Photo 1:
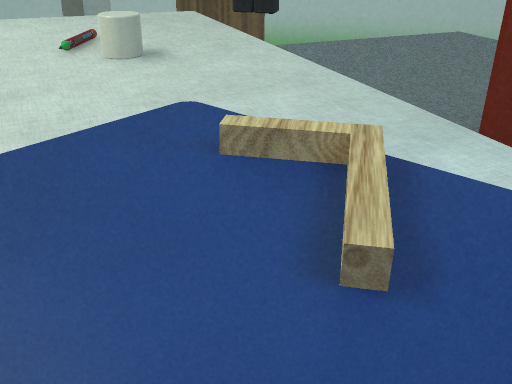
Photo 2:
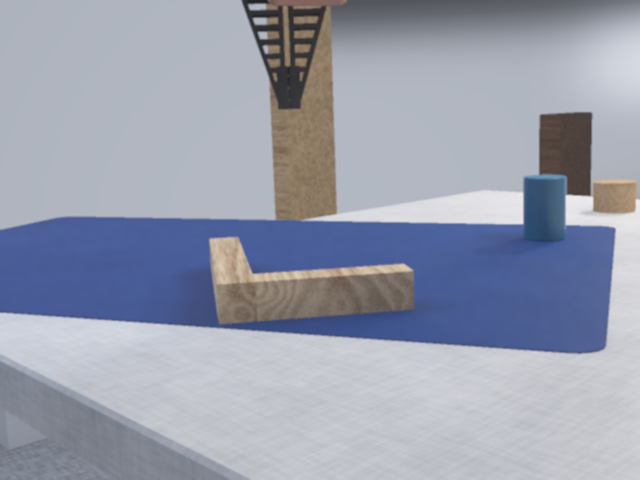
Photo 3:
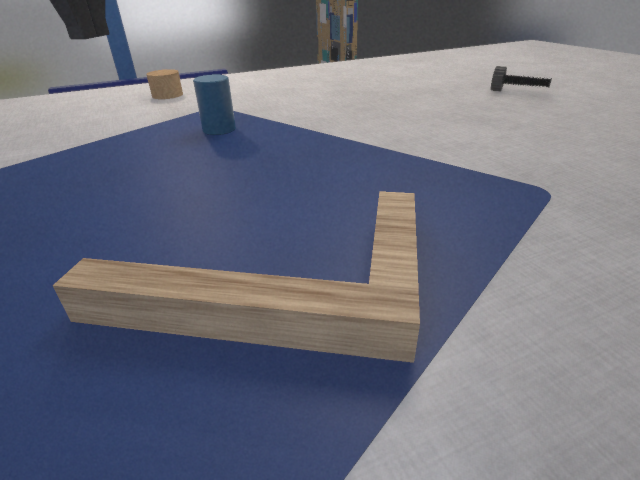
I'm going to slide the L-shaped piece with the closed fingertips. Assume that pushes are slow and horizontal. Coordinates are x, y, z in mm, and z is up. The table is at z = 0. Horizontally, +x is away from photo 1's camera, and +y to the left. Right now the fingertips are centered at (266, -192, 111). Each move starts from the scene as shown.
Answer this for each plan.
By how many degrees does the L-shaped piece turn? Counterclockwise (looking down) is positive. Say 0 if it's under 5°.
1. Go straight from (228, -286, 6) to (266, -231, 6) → -16
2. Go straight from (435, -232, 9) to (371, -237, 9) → 0
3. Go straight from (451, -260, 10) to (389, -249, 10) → 0
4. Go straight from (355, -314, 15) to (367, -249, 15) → 16
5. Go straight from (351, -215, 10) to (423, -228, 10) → -9
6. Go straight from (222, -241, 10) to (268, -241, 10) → 0
